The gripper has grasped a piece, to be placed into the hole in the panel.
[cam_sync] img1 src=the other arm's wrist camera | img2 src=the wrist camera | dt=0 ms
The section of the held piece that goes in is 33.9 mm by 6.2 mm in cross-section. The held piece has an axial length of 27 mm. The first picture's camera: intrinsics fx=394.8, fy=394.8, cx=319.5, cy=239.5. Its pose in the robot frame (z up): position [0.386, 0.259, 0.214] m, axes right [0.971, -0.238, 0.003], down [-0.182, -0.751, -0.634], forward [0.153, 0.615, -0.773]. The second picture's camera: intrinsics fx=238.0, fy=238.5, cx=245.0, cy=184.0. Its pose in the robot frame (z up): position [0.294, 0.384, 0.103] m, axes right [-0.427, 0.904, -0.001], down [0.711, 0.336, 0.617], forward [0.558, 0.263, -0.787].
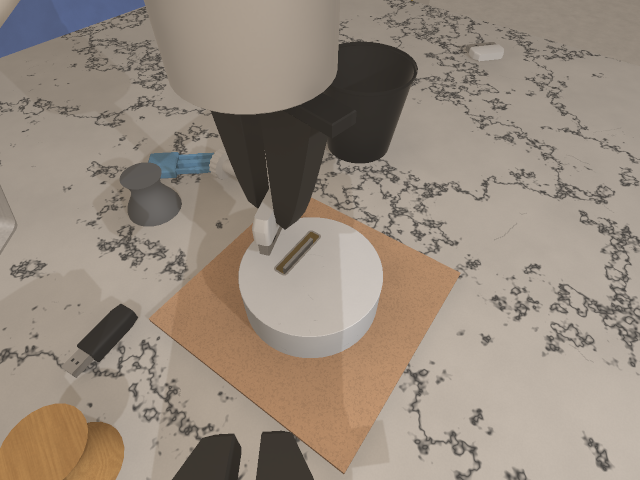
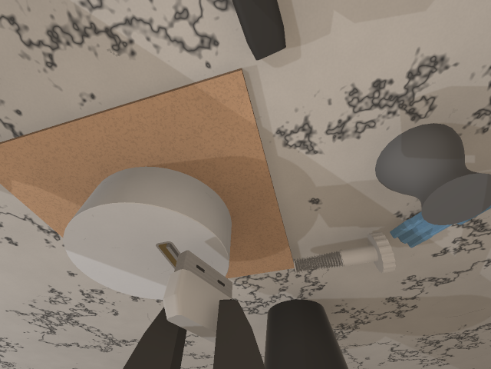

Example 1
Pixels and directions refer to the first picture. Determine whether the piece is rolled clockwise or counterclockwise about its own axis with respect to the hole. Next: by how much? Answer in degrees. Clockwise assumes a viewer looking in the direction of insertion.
counterclockwise, 19.3°

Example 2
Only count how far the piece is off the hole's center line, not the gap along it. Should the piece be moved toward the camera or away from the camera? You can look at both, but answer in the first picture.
toward the camera

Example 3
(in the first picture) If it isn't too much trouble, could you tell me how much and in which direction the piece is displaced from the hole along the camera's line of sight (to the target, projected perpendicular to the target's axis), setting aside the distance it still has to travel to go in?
10.9 mm away from the camera

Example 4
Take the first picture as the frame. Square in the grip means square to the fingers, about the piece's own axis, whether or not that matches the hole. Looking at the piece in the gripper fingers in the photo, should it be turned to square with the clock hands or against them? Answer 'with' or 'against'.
with

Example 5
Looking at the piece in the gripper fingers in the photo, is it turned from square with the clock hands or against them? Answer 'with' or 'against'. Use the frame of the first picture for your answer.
against

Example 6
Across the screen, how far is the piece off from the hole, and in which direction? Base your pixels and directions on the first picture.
12.7 mm to the left

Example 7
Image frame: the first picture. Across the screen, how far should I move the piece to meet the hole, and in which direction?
12.7 mm to the right

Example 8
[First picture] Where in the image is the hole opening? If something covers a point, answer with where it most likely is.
(298,251)

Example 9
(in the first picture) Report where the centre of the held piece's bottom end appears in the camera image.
(274,233)

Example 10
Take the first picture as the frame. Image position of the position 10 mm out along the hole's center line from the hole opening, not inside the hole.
(297,241)

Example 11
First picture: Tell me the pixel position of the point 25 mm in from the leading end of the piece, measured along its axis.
(270,203)

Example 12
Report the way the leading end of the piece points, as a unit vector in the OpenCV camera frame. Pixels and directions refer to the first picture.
[0.00, 0.63, 0.77]

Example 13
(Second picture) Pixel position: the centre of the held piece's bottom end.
(207,269)

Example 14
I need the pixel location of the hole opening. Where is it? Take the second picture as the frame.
(179,263)

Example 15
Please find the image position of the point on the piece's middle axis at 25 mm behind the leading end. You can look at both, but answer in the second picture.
(199,324)

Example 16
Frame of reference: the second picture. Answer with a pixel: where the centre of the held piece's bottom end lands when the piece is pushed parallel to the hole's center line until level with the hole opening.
(208,258)

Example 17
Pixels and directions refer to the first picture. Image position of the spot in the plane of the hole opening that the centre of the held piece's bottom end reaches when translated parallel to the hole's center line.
(275,239)
